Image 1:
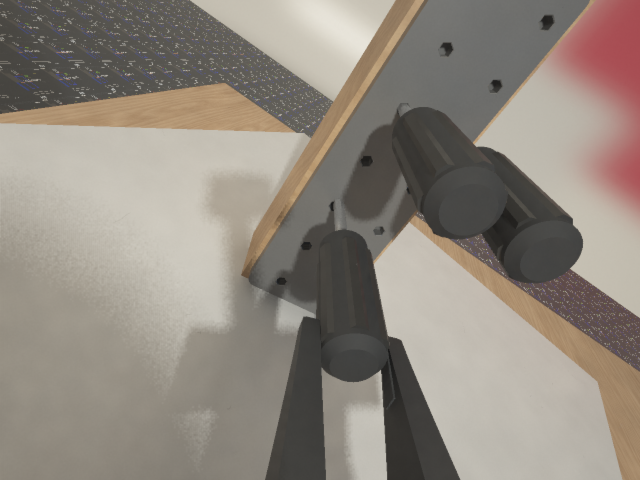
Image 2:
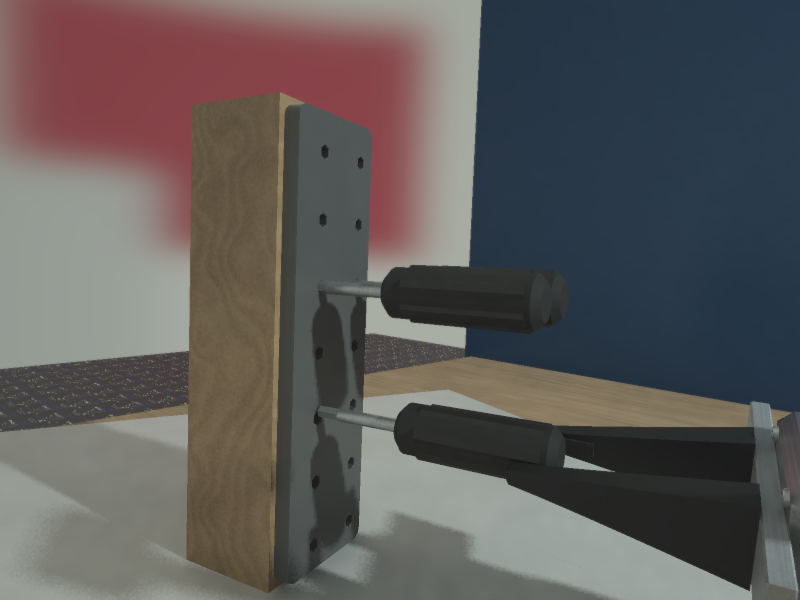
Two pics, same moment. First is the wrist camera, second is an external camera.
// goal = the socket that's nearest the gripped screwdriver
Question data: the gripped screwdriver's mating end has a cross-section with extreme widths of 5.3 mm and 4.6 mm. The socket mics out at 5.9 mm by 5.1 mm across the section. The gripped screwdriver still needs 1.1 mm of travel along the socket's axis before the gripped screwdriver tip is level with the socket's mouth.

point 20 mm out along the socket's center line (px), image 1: (335, 226)
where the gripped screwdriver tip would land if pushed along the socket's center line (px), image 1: (338, 201)
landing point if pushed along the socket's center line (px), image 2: (318, 410)
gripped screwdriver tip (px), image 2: (320, 411)
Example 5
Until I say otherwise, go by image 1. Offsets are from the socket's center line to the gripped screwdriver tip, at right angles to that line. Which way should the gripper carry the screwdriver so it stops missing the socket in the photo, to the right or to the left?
It should carry it to the left.
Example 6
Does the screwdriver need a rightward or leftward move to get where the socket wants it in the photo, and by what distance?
Leftward, 2.0 mm
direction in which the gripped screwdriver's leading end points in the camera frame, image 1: [0.00, -0.54, 0.84]
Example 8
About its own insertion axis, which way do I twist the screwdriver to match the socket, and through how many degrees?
Clockwise, through 14 degrees.
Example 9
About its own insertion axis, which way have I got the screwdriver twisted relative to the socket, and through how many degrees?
Counterclockwise, through 14 degrees.
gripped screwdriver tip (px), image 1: (338, 202)
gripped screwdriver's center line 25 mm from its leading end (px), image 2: (371, 420)
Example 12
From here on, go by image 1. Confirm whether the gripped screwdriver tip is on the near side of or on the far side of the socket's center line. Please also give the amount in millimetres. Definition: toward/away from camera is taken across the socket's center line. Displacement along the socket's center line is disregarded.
2.5 mm to the near side
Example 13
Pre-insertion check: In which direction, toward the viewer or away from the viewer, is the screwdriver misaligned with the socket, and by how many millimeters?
Toward the viewer, 2.5 mm
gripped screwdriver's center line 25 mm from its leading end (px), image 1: (341, 229)
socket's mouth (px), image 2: (317, 418)
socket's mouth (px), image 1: (334, 206)
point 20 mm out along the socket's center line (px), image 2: (357, 426)
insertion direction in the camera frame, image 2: [-0.88, -0.07, 0.48]
